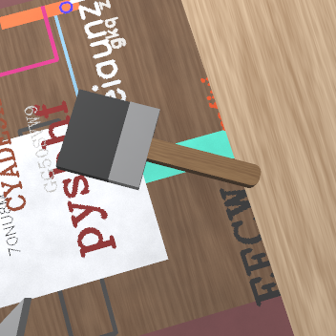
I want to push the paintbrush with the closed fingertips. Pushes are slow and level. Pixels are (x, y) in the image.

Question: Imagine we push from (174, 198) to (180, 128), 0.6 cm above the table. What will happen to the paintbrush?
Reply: It slides, and turns counterclockwise by about 30° (seen from above).
